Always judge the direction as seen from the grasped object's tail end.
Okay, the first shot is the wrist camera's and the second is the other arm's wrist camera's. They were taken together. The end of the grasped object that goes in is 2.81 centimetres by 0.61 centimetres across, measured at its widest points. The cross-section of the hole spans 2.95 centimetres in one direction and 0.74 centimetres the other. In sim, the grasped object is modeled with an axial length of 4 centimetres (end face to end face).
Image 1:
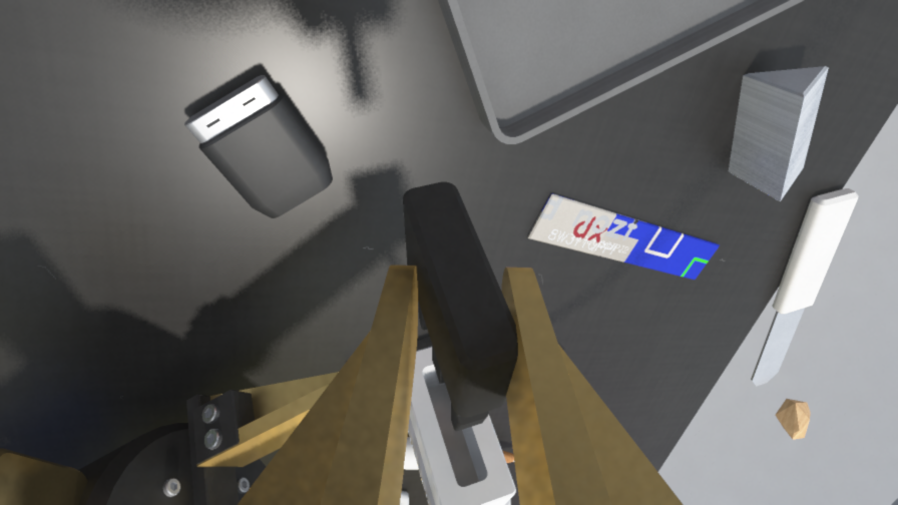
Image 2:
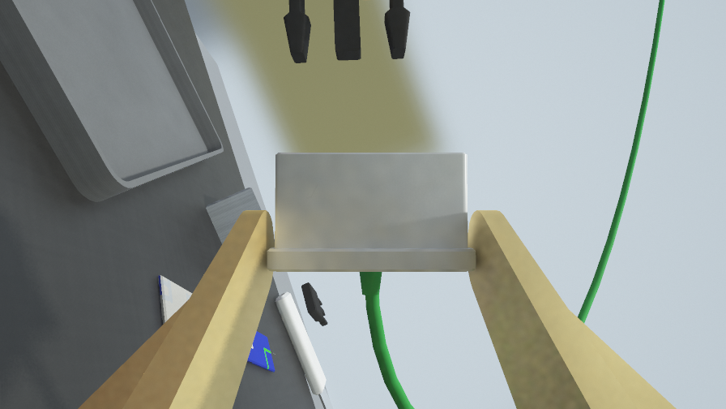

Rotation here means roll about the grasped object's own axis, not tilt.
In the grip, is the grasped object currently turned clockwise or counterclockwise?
Counterclockwise
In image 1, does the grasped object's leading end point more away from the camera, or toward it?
Away
